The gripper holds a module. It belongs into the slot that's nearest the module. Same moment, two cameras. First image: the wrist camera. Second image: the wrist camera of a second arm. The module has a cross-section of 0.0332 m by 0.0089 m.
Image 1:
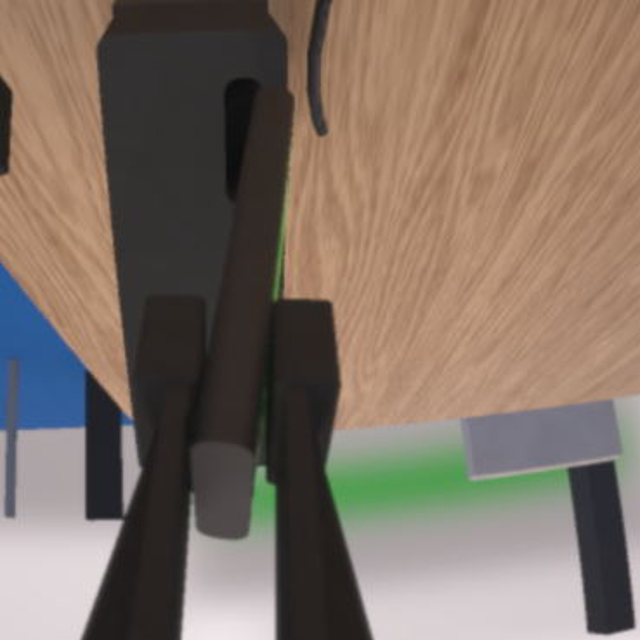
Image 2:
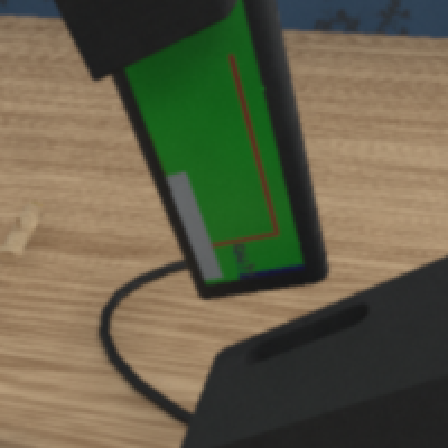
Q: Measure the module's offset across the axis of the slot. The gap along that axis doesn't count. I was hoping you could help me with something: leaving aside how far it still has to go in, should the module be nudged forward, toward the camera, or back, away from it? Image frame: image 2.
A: forward
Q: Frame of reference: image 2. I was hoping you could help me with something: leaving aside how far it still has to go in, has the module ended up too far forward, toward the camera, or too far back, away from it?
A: back
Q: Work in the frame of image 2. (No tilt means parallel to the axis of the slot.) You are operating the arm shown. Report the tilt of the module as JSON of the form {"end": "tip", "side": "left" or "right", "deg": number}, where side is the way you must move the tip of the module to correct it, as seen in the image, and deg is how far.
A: {"end": "tip", "side": "right", "deg": 11}
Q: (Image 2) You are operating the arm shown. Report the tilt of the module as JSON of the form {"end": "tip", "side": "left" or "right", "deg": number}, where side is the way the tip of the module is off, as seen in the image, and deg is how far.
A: {"end": "tip", "side": "left", "deg": 11}
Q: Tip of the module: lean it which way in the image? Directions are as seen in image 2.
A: Right
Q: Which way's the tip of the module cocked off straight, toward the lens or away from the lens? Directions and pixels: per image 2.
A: Away
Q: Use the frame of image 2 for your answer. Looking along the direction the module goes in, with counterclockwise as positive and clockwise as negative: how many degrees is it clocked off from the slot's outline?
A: -2°
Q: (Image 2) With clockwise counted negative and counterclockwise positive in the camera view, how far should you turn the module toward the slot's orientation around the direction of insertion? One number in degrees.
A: +2°
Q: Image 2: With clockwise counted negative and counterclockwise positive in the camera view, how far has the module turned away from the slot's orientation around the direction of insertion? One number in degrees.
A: -2°
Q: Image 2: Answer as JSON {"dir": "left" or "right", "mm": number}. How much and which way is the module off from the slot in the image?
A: {"dir": "left", "mm": 2}
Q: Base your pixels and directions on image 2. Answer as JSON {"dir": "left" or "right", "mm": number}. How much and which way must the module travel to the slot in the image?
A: {"dir": "right", "mm": 2}
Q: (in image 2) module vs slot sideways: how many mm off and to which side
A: 2 mm, left
